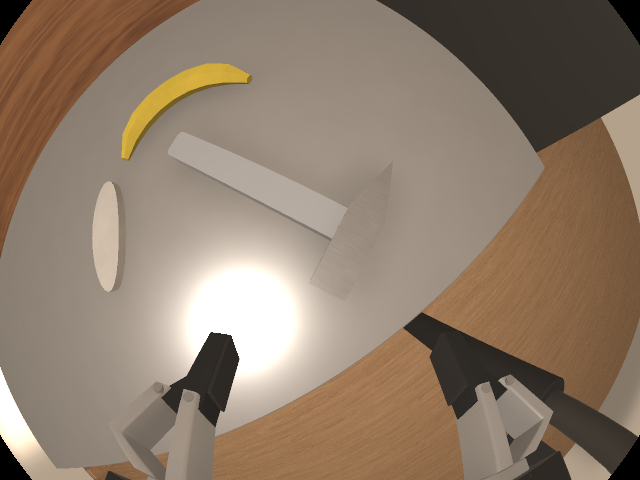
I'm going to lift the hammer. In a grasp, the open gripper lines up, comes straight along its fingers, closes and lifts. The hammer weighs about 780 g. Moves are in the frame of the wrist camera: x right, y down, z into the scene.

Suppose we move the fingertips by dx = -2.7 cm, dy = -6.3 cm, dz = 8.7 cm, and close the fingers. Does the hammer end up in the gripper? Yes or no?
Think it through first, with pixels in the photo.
Open fingertips: (239, 228) and (360, 230)
Their height above the table: 1.7 cm
Way in: a finger hits the hammer at (370, 252).
Answer: No

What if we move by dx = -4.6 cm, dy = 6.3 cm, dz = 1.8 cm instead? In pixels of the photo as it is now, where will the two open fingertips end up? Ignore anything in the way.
(196, 402) and (341, 418)

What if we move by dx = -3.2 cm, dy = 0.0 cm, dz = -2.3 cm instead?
(159, 356) and (389, 376)

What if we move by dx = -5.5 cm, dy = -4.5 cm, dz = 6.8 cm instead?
(199, 250) and (326, 253)

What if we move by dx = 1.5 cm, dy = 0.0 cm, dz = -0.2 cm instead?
(263, 351) and (458, 342)

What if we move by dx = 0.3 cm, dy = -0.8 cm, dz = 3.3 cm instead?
(257, 313) and (418, 313)

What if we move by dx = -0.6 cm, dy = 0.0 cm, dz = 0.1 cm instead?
(225, 345) and (423, 345)
